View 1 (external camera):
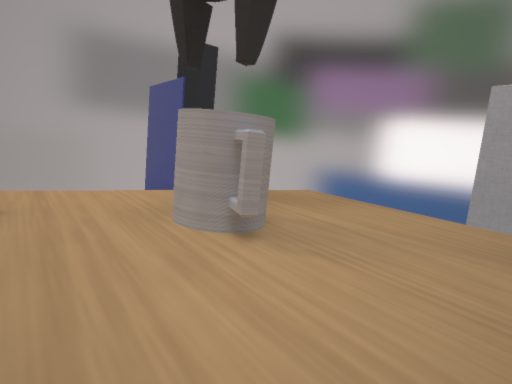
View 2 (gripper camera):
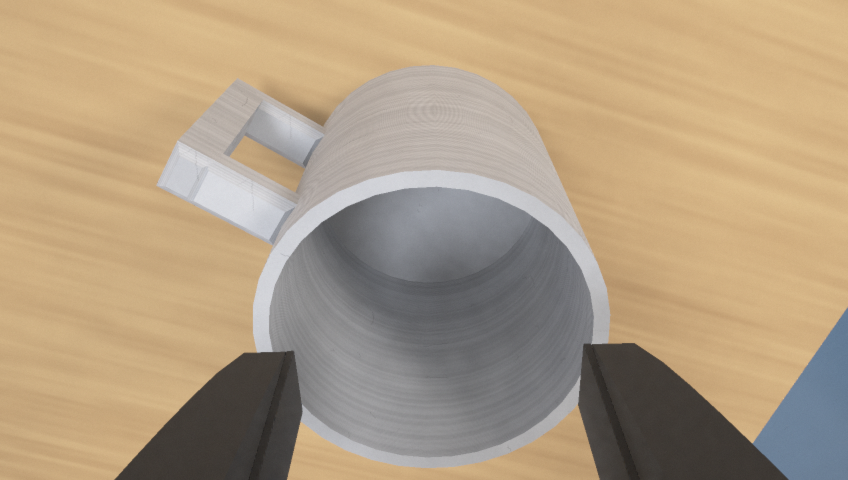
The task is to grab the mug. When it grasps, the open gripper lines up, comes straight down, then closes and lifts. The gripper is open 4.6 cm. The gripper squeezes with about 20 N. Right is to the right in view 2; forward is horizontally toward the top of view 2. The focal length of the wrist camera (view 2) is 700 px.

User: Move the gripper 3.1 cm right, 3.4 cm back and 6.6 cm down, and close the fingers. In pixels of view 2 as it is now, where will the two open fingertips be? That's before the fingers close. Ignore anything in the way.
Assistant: [462, 327] and [633, 323]

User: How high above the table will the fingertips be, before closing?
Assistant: 5.5 cm

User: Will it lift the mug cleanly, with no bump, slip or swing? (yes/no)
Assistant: yes

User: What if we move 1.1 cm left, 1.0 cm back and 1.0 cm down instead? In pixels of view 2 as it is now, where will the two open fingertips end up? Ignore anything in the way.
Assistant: [249, 391] and [502, 385]

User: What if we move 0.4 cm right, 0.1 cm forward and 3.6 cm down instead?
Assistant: [346, 266] and [567, 260]
